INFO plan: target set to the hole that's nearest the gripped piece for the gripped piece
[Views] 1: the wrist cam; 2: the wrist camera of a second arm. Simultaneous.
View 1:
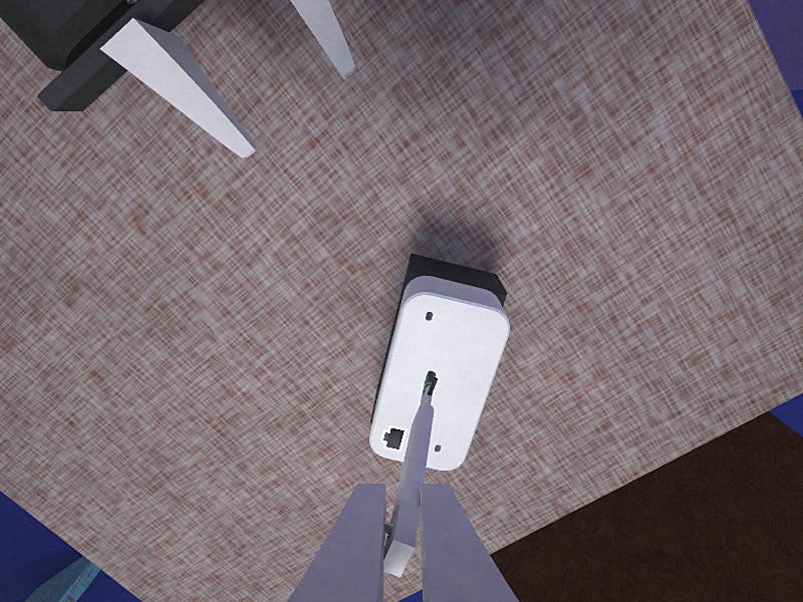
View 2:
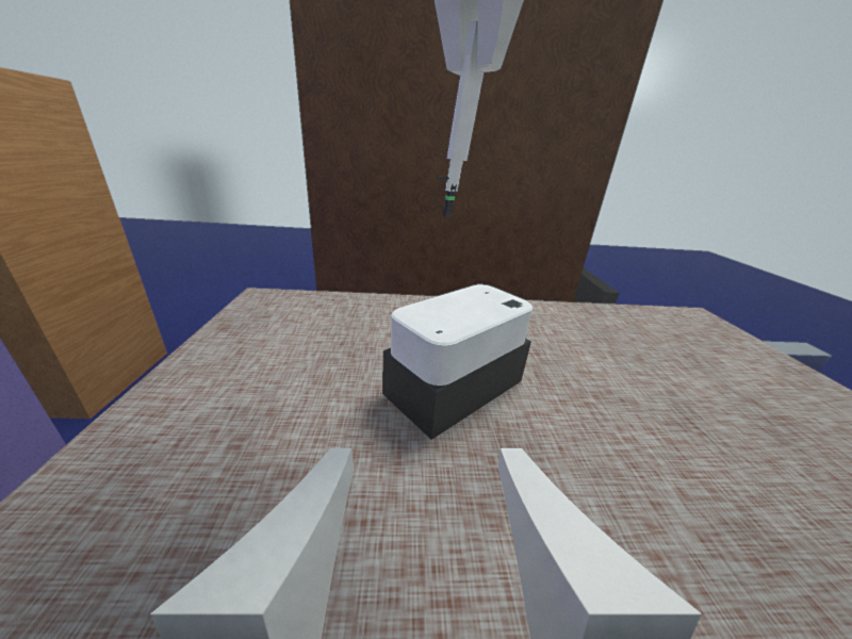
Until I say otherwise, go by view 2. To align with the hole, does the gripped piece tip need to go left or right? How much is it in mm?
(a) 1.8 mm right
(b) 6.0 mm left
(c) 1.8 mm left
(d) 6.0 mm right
a

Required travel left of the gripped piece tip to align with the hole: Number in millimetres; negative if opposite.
-1.8

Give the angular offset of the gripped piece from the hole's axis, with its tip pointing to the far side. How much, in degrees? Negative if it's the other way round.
3

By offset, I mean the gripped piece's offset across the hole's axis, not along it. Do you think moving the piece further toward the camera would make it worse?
Yes

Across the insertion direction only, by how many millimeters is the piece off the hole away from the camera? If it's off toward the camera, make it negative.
-3.4 mm

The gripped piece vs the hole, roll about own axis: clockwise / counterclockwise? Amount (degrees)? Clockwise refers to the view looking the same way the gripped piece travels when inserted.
Can't tell exactly from this view: somewhere between 20 degrees clockwise and 8 degrees counterclockwise. I'd look again from closer, or from another side.

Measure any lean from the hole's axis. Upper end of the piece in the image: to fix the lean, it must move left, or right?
left

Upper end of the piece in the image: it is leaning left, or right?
right

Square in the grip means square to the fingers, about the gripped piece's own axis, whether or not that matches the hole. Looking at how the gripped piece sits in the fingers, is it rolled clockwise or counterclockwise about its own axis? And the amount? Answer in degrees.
Hard to tell from this view: somewhere between 37 degrees clockwise and 9 degrees clockwise. I'd look again from closer, or from another side.
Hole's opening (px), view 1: (429, 316)
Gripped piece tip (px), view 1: (430, 376)
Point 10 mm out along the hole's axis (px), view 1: (429, 324)
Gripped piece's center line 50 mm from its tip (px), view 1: (409, 491)
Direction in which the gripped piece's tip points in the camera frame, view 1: [0.15, -0.34, 0.93]
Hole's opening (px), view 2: (439, 331)
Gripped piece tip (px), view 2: (446, 216)
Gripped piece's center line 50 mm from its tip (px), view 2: (470, 81)
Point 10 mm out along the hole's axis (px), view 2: (440, 315)
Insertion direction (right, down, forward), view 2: [-0.07, 0.88, 0.46]
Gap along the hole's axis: 62.2 mm
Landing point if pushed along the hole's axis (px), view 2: (435, 334)
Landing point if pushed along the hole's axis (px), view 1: (428, 308)

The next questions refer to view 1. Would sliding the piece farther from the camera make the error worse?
No

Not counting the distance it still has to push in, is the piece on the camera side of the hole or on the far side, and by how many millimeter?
On the camera side, 3.8 mm.
